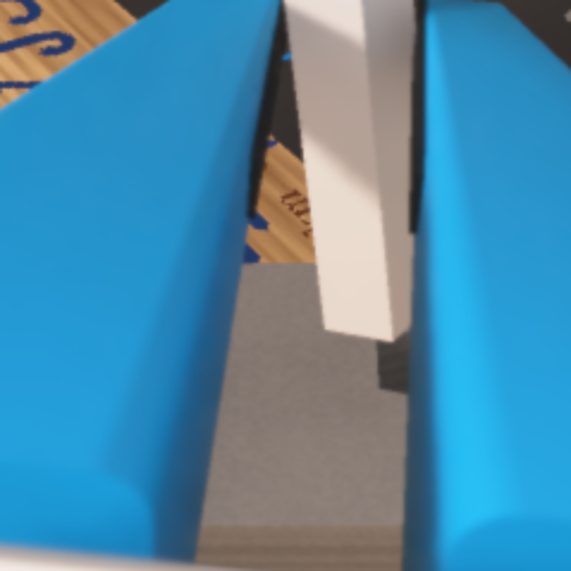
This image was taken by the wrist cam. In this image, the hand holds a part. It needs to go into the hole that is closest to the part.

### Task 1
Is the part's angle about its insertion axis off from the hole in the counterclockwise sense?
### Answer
No.
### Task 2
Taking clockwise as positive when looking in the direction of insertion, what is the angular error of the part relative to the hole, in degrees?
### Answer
4°
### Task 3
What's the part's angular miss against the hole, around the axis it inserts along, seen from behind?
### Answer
4 degrees clockwise
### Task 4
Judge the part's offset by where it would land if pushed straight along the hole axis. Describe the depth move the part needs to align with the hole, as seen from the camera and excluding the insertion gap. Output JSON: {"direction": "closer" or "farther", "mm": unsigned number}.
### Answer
{"direction": "farther", "mm": 9.9}
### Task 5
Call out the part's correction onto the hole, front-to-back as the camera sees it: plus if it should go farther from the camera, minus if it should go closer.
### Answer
+9.9 mm
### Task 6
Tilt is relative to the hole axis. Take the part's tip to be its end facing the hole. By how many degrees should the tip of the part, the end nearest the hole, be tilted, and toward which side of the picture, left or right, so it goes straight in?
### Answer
5° to the left
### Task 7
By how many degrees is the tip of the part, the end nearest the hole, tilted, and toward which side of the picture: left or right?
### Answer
5° to the right
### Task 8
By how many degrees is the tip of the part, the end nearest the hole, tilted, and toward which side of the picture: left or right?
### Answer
5° to the right
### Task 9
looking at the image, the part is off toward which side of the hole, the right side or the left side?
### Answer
the left side
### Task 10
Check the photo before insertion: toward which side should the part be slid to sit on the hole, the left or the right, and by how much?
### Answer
The right, 6.0 mm
